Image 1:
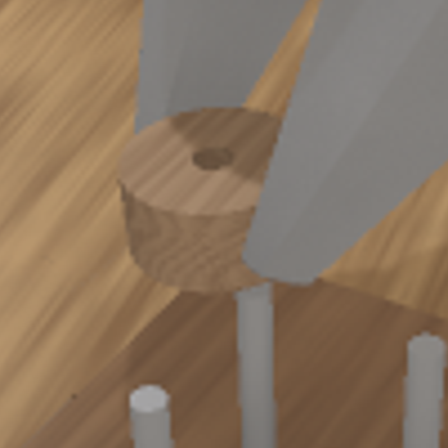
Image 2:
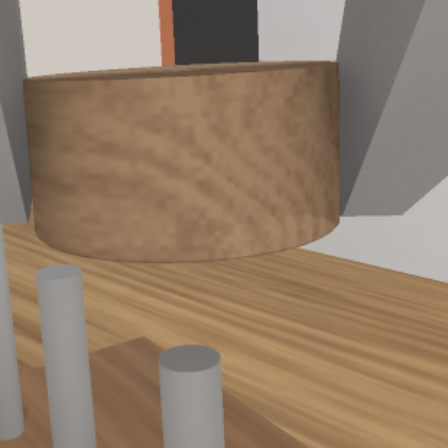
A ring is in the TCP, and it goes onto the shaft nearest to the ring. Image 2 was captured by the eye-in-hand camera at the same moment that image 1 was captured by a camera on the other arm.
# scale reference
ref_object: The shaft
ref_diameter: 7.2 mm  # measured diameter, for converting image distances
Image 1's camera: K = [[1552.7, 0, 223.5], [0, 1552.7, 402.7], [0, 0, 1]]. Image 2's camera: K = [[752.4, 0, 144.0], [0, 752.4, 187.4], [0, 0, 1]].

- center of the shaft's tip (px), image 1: (253, 288)
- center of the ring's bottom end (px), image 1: (220, 236)
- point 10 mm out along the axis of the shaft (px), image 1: (252, 247)
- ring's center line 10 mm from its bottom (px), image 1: (216, 193)
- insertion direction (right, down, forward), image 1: [0.04, 0.75, 0.66]
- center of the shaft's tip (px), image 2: (189, 357)
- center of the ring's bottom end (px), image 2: (185, 220)
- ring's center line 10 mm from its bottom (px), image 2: (182, 137)
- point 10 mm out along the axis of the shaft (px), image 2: (184, 276)
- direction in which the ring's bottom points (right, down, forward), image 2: [0.05, 0.98, 0.19]
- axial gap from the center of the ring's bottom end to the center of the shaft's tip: 14.6 mm
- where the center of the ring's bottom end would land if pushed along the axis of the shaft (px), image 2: (191, 334)
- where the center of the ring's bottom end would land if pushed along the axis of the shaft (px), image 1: (223, 296)

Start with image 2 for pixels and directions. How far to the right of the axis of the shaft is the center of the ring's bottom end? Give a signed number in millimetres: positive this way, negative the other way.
0.5

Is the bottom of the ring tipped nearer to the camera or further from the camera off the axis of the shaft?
nearer

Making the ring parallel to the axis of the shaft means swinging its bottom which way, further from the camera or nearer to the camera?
further

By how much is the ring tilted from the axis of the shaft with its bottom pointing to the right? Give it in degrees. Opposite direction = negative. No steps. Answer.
0

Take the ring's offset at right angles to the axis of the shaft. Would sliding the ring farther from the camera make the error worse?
Yes

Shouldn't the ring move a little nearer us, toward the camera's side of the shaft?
Yes

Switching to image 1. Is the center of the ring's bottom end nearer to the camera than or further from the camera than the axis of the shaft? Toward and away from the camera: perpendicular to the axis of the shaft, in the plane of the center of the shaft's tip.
nearer

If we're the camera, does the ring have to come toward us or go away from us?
away from us
